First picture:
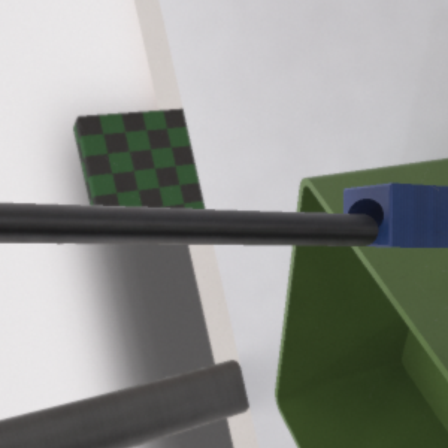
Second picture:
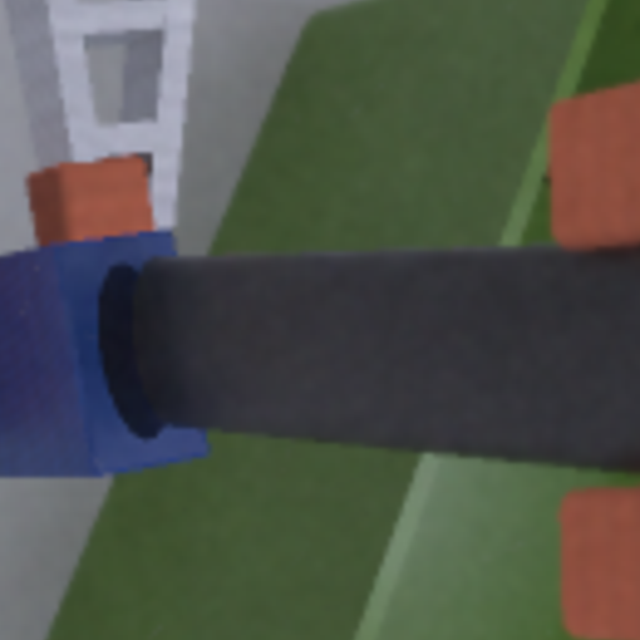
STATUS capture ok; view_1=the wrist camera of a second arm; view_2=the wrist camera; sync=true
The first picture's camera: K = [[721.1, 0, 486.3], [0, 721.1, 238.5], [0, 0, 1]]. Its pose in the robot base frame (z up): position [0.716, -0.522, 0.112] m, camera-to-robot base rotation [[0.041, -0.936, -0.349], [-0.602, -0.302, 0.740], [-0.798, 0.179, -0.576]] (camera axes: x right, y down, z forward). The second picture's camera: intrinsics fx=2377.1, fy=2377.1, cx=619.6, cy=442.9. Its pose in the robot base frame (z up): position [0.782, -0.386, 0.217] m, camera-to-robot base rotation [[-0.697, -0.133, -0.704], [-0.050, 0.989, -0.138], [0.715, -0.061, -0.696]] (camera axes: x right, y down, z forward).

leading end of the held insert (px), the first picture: (362, 230)
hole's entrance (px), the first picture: (364, 216)
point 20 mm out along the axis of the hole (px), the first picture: (246, 212)
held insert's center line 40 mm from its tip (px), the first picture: (94, 224)
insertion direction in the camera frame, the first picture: [0.82, 0.01, 0.57]
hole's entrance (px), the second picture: (134, 351)
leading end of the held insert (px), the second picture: (165, 342)
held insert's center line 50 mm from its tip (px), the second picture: (501, 354)
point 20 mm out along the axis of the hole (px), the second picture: (246, 340)
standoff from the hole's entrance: 0.6 mm
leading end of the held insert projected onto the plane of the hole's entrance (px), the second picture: (162, 342)
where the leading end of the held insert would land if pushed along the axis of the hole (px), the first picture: (365, 230)

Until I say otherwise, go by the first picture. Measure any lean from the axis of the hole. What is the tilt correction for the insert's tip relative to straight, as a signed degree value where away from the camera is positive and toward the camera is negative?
+3°

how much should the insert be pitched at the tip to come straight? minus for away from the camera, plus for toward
-3°

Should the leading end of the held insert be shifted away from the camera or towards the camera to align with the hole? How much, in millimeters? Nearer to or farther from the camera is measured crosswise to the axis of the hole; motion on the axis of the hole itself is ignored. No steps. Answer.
away, 0.4 mm

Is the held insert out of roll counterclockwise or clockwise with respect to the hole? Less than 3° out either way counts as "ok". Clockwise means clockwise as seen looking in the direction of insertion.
ok

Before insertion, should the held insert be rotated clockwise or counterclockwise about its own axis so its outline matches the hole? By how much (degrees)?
counterclockwise, 1°

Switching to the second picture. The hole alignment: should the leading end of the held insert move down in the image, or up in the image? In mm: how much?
down, 0.5 mm
